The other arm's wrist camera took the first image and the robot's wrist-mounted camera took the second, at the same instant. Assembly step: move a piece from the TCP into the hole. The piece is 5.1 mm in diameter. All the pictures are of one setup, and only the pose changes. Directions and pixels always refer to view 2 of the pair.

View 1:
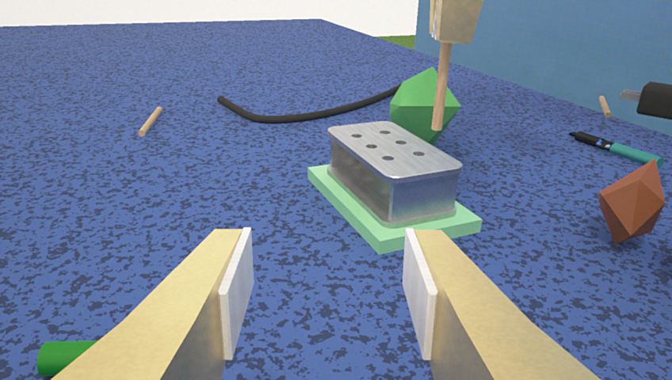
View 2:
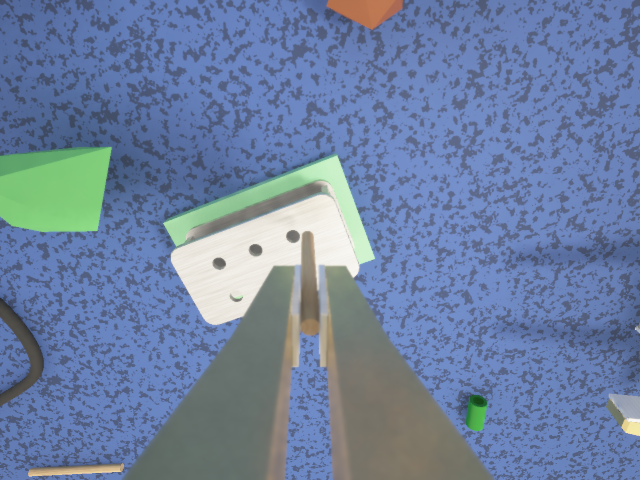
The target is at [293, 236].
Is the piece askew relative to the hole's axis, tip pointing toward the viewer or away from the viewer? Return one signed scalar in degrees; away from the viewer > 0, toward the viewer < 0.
0

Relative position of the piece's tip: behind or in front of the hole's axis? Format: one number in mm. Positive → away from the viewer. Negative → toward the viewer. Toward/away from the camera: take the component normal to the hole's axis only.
-7
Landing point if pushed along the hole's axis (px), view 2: [307, 223]
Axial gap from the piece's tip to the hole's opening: 16 mm

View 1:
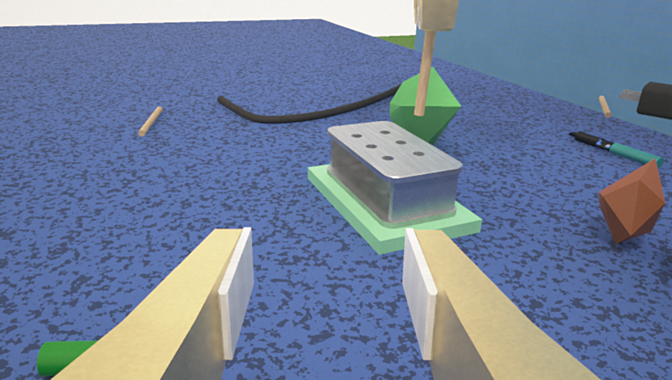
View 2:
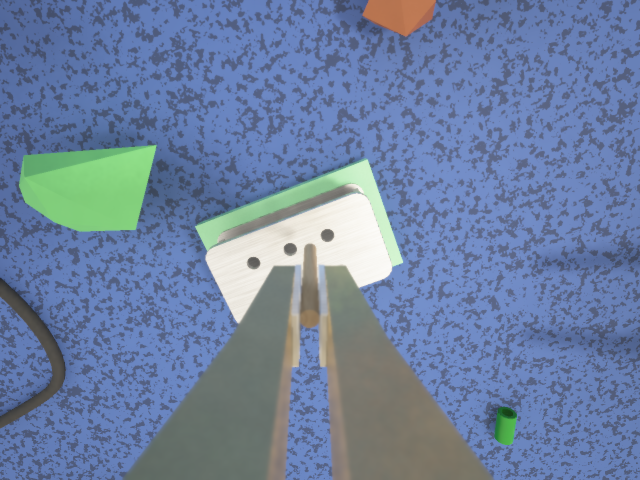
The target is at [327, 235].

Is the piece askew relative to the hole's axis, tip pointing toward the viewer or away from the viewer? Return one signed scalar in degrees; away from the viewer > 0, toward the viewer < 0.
3
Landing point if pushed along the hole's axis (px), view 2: [310, 235]
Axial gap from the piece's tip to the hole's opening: 19 mm

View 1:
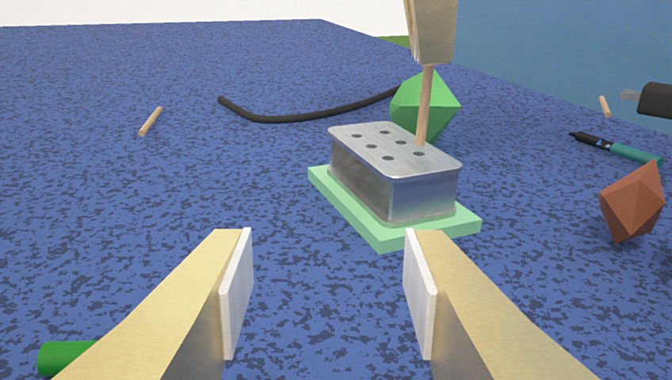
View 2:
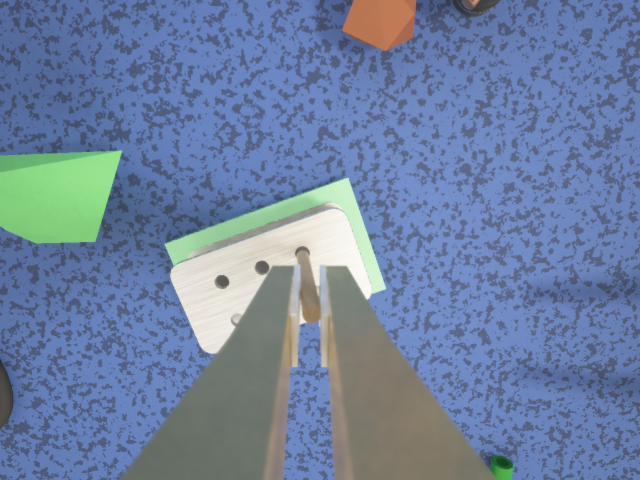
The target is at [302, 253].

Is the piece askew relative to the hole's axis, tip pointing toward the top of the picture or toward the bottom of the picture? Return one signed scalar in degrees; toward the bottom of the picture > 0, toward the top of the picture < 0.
0

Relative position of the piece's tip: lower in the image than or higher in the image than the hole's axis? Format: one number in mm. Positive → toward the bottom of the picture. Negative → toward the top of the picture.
0
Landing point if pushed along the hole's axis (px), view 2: [302, 253]
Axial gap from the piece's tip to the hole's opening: 5 mm

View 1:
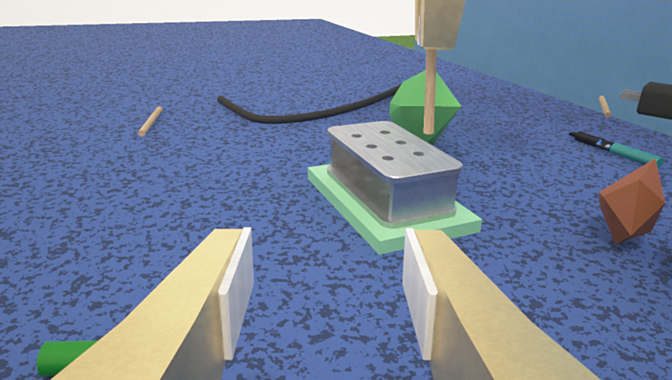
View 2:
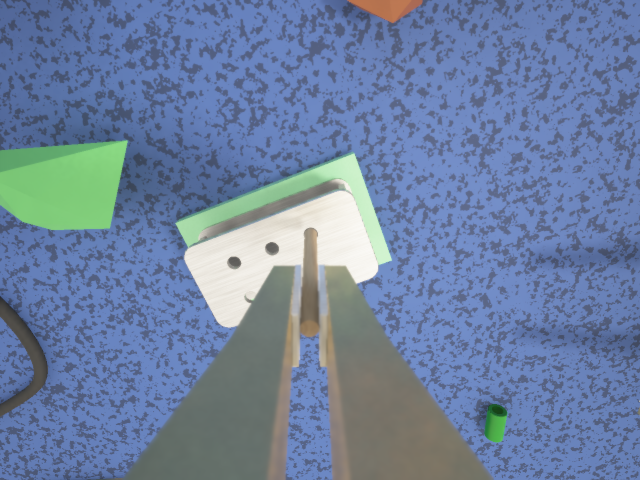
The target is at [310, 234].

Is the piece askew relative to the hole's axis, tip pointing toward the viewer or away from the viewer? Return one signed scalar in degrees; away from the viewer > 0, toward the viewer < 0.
-4

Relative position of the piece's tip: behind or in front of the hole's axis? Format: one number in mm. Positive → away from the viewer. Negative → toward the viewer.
-4
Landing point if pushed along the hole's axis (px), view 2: [310, 225]
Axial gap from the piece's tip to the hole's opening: 12 mm
